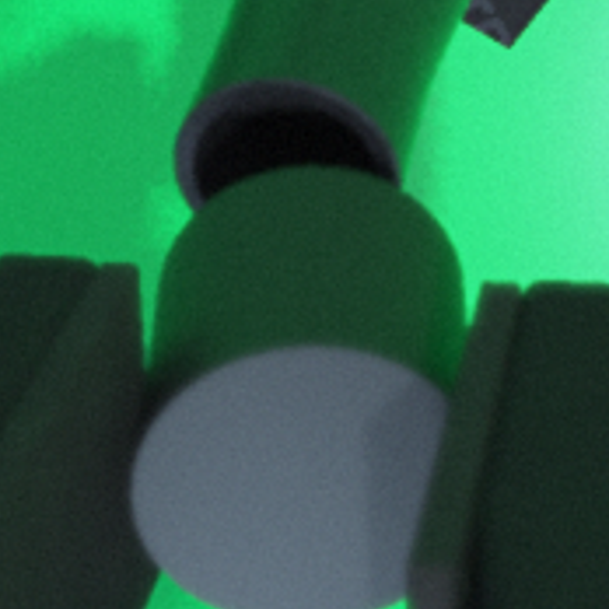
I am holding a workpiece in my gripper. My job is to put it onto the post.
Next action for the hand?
Swing the workpiece's tail end 9 degrees to the left and 9 degrees away from the viewer, pivoting on its leading end. Move the workpiece 4 mm to the left and 1 mm toward the viewer. Then guide it straight on.
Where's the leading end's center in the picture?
[312, 295]
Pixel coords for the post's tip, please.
[286, 176]
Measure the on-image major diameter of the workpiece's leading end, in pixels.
306
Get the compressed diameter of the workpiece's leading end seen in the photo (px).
253
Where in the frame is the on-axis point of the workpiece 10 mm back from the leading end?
[311, 387]
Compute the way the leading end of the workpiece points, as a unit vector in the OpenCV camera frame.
[-0.13, -0.41, 0.90]
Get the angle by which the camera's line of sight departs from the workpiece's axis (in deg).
34
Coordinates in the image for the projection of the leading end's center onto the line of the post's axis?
[255, 264]
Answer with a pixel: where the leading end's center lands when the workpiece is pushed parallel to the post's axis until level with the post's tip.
[339, 207]
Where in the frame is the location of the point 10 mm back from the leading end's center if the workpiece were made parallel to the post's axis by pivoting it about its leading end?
[280, 400]
